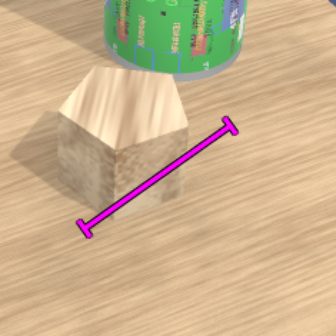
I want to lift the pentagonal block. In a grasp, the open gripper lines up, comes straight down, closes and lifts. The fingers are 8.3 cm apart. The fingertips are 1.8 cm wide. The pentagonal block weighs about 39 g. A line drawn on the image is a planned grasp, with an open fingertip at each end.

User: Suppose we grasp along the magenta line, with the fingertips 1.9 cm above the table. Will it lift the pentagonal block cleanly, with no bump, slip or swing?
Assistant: Yes.
